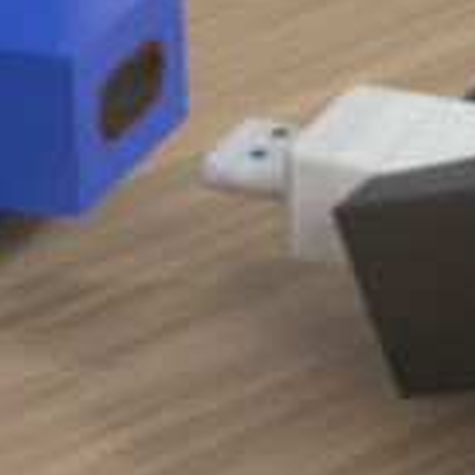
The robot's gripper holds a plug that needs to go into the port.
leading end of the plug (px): (223, 152)
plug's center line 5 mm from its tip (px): (291, 164)
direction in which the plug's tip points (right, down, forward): [-0.96, -0.14, 0.23]
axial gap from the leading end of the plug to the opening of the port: 8.4 mm
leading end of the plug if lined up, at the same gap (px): (245, 103)
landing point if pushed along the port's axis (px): (109, 137)
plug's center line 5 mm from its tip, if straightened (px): (292, 161)
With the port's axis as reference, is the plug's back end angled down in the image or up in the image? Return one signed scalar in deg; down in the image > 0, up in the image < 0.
2
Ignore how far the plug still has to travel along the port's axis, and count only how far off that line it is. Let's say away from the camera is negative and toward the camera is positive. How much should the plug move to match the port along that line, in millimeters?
-2.6 mm
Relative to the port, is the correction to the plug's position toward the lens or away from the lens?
Away from the lens
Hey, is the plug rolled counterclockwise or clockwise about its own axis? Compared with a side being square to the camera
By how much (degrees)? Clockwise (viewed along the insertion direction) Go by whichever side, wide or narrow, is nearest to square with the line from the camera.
counterclockwise, 27°
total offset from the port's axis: 4.4 mm
